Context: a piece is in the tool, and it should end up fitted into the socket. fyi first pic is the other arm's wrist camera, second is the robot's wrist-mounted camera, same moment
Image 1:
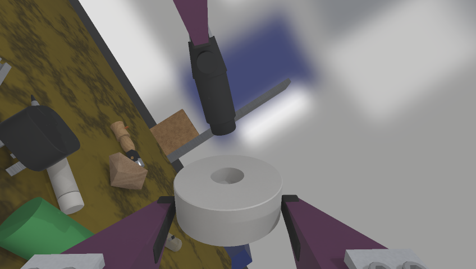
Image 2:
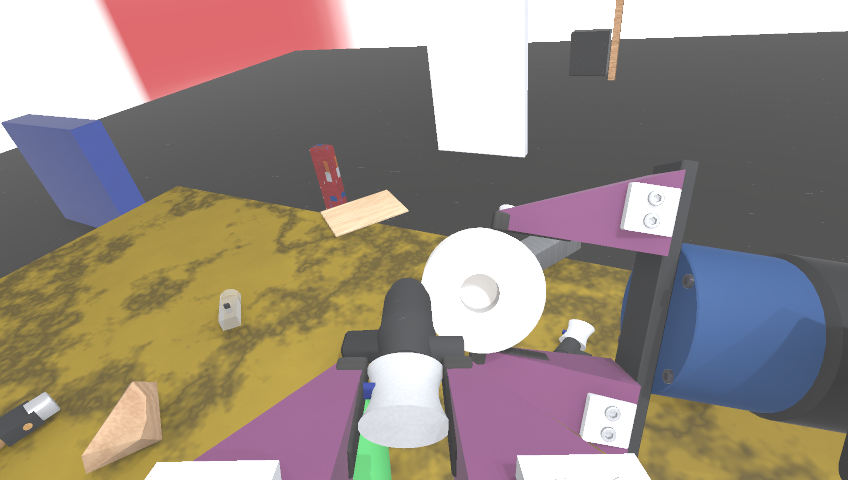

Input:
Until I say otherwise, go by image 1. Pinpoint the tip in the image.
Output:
(224, 130)
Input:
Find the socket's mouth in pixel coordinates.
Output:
(227, 175)
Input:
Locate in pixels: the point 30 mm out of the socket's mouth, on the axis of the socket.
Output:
(226, 108)
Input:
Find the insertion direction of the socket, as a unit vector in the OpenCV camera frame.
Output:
[0.00, 0.94, 0.34]
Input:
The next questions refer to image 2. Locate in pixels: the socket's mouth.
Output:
(479, 293)
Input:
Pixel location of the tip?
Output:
(407, 294)
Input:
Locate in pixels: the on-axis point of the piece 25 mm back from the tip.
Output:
(406, 330)
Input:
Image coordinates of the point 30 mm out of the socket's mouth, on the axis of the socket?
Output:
(489, 313)
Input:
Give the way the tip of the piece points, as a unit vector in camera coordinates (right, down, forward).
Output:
[-0.03, -0.29, 0.96]
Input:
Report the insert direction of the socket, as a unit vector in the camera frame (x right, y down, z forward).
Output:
[0.03, -0.08, 1.00]
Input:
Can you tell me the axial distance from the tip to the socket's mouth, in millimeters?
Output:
12
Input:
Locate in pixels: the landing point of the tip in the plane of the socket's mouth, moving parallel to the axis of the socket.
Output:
(410, 287)
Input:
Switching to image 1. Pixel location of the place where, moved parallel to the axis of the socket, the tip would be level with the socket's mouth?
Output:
(224, 151)
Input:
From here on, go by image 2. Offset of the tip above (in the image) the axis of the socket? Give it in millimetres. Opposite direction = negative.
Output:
2
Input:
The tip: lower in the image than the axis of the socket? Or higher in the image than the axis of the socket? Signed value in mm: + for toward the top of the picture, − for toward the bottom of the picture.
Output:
2
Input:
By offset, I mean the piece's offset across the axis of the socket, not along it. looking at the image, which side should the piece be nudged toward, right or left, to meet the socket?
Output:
right
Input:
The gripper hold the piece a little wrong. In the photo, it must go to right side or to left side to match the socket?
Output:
Right side
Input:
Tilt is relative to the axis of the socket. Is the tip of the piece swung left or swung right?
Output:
It's swung left.
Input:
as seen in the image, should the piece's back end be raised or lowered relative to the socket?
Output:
it should be raised.
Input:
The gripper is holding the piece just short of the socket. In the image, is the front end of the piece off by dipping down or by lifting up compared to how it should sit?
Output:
up
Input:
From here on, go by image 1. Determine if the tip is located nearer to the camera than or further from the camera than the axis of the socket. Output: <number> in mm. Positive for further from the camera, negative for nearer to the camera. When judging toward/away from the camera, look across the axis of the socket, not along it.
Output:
26
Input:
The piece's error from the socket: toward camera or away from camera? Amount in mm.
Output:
Away from camera, 26 mm.
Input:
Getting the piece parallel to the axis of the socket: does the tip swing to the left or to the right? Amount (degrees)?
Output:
12° left
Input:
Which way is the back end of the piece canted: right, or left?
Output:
It's canted left.
